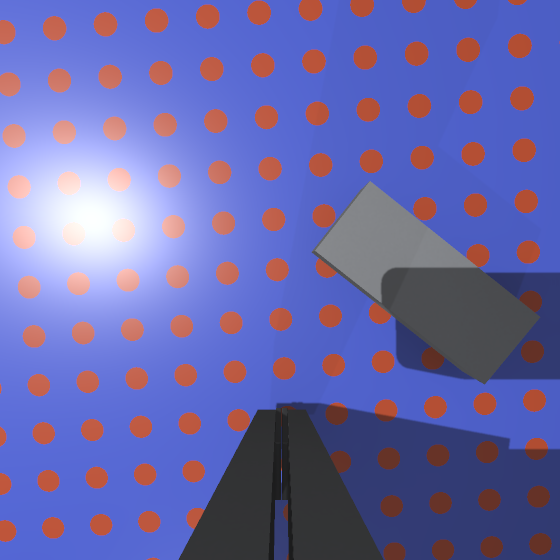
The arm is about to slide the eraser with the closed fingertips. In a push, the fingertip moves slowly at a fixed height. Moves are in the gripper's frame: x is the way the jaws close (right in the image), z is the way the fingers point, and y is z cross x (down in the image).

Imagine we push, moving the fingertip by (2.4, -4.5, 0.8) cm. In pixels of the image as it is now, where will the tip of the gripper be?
(376, 256)

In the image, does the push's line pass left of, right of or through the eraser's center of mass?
Left of it

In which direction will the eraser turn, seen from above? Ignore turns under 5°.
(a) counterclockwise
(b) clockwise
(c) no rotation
b

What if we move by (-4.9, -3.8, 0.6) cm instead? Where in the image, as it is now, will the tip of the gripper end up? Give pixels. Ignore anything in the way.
(90, 283)

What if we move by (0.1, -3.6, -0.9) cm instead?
(285, 309)
